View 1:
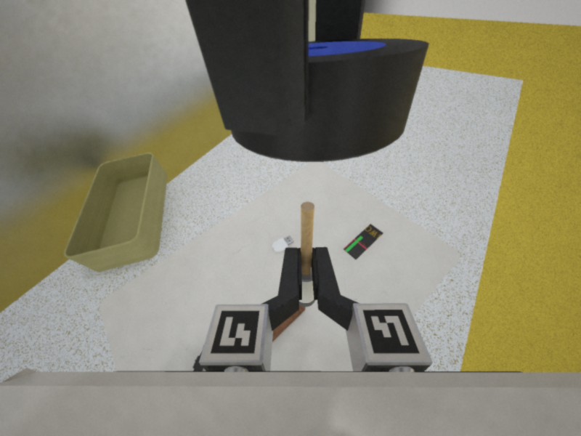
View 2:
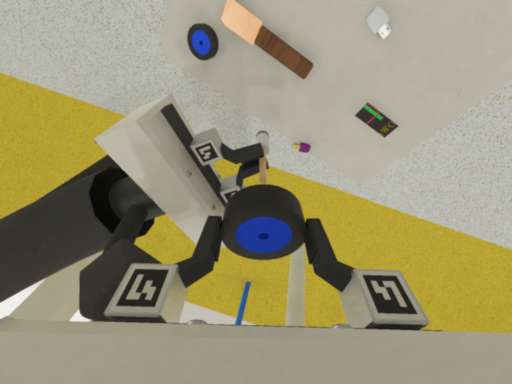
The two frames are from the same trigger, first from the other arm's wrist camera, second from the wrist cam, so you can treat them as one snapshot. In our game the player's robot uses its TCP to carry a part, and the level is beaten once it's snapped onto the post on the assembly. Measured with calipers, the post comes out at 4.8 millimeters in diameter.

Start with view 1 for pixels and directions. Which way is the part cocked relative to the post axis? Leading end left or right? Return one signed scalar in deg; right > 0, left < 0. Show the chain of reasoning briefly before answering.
Leading end at (314, 124)
10 mm back along its center line: (315, 77)
If it were straight, that would be at (316, 77)
The difference has a component of 1.3 px left
At about 4.56 px/mm, that's 1.3 / 4.56 = 0.3 mm
Its back end leans asin(0.3 / 10) = 2° that way, so its leading end points right
So: 2

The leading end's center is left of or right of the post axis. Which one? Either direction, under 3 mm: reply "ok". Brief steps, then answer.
Leading end at (314, 124), post at (307, 206)
Gap along the axis ≈ 27.6 mm
Pushed straight on, it lands at (311, 207)
Its miss has a component of 3.7 px right
Scale that way ≈ 2.95 px/mm
Offset = 3.7 / 2.95 = 1.3 mm
So: ok

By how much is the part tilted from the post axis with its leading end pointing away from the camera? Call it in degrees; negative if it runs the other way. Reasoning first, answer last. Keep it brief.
If it were straight, the part would be seen about 70° from end-on
It's seen about 71° from end-on
Its back end leans 71 - 70 = 1° away from the camera, so its leading end points toward the camera
So: -1

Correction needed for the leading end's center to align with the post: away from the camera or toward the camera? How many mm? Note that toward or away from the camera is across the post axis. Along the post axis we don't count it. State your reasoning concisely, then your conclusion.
View 1: leading end at (314, 124), post at (307, 206)
View 2: leading end at (262, 213), post at (263, 180)
Let g be the gap along the axis, d the offset away from view 1's camera, and s the offset to the right in view 1
s ≈ 1.3 mm
In view 1 it looks 20.6 mm out along the axis: 0.76 g + 0.65 d - 0.01 s = 20.6
In view 2 it looks -0.4 mm across the axis (right is positive): 0.97 d + 0.23 s = -0.4
Solving: g = 27.7 mm, d = -0.7 mm
So: 0.7 mm away

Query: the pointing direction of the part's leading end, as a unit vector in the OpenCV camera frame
[0.06, 0.74, 0.67]

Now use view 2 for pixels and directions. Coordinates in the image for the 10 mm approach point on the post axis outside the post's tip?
(263, 190)

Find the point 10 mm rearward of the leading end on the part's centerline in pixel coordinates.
(263, 228)

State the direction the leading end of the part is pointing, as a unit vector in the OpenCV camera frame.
[0.00, -0.63, 0.78]

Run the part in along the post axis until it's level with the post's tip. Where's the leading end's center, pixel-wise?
(262, 182)

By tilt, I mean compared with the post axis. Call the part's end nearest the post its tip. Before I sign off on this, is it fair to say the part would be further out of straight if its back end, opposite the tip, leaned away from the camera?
No

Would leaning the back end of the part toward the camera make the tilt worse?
Yes
